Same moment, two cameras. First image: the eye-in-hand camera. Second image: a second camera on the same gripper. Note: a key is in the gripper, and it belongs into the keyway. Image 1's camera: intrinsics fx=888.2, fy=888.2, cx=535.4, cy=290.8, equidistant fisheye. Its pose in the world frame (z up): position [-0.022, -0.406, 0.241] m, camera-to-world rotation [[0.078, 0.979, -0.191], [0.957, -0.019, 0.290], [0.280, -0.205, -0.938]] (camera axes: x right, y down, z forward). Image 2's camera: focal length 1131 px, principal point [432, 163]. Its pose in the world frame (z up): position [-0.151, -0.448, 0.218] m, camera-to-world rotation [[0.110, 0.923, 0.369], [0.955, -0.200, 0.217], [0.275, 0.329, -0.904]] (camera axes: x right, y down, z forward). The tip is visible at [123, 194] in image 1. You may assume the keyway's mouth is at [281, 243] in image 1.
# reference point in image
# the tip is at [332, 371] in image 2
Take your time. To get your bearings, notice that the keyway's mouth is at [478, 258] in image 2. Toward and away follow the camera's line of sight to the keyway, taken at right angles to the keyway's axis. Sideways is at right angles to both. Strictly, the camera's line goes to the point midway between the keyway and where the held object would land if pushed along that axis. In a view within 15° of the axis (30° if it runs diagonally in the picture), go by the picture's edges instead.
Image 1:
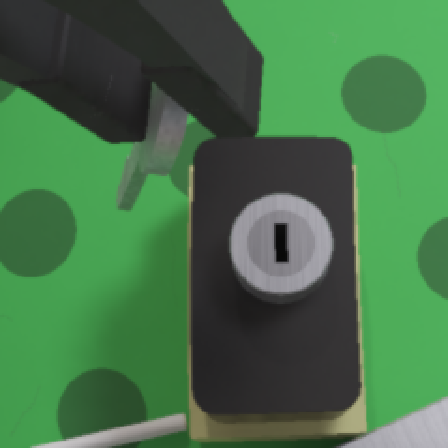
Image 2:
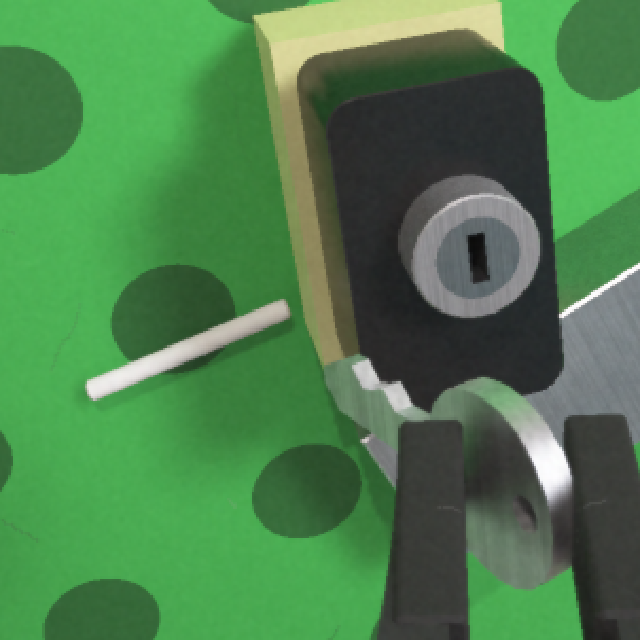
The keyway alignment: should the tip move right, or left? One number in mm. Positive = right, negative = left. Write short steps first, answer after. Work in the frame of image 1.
Tip at [123, 194], keyway at [281, 243]
Gap along the axis ≈ 26.5 mm
Pushed straight in, it lands at [144, 234]
Its miss has a component of 130.7 px left
Scale that way ≈ 4.78 px/mm
Offset = 130.7 / 4.78 = 27.3 mm
Answer: 27.3

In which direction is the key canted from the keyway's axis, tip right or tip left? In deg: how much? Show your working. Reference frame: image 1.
Tip at [123, 194]
30 mm back along its center line: [157, 119]
If it were straight, that would be at [92, 131]
The difference has a component of 65.4 px right
At about 6.62 px/mm, that's 65.4 / 6.62 = 9.9 mm
Its back end leans asin(9.9 / 30) = 19° that way, so its tip points left
Answer: left, 19 degrees

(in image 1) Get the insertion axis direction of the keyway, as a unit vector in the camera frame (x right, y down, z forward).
[-0.28, 0.21, 0.94]

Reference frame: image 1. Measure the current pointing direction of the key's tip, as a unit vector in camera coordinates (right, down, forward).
[-0.56, 0.28, 0.78]

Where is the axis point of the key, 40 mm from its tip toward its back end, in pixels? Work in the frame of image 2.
[519, 494]

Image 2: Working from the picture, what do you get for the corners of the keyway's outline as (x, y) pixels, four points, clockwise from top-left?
[466, 235], [484, 231], [489, 280], [472, 284]

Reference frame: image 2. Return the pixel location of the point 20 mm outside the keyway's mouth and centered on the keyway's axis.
[521, 314]

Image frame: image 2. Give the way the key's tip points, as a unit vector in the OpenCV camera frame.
[-0.56, -0.17, 0.81]

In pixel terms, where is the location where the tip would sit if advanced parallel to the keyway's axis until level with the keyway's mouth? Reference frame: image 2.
[299, 285]
